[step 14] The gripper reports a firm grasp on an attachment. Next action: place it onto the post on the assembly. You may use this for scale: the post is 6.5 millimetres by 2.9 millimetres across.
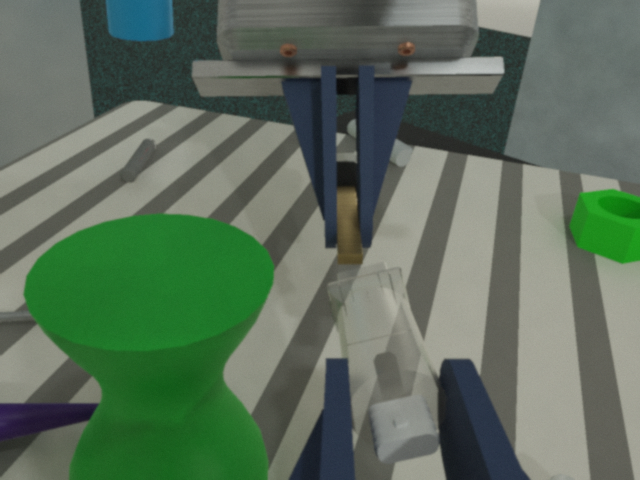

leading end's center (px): (364, 282)
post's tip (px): (350, 259)
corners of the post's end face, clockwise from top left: (337, 254), (363, 254), (362, 264), (337, 264)
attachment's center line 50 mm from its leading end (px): (393, 391)
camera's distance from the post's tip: 15.8 cm
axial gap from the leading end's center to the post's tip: 12.8 mm
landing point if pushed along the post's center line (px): (362, 258)
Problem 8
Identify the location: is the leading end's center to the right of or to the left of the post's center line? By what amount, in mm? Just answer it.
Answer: right, 3.1 mm
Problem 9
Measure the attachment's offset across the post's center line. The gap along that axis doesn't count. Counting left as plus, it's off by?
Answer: -3.1 mm
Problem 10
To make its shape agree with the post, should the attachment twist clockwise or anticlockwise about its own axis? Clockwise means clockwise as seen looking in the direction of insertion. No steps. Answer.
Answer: clockwise
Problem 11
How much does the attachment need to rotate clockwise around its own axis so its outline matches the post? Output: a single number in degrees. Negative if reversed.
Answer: 14
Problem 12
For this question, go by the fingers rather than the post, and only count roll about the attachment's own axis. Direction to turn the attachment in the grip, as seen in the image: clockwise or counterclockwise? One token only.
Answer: clockwise
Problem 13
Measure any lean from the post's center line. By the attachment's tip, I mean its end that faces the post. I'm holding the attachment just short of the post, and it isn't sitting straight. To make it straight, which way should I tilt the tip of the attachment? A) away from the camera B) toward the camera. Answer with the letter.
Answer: B
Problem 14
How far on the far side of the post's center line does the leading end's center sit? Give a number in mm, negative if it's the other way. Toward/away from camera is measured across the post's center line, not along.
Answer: 0.0
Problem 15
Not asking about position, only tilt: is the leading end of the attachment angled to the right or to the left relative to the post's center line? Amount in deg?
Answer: left, 3 deg
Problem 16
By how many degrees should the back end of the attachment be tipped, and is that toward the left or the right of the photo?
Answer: 3°, toward the left.
